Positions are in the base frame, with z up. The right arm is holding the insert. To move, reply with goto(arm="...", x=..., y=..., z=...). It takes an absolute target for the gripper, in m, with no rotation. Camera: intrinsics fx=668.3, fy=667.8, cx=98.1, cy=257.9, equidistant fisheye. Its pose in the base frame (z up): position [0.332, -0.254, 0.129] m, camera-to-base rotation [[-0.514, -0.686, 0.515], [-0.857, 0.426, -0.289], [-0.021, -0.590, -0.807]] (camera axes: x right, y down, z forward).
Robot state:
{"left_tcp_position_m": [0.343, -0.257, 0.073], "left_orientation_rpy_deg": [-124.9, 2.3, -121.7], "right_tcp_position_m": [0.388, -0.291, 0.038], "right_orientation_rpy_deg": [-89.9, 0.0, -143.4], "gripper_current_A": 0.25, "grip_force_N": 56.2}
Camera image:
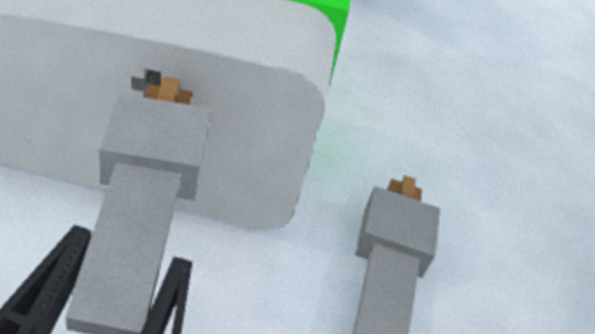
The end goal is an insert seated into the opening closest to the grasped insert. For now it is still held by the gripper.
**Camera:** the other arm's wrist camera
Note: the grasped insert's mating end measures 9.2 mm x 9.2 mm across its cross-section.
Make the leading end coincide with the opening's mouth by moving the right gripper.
goto(arm="right", x=0.392, y=-0.289, z=0.038)

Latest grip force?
56.2 N
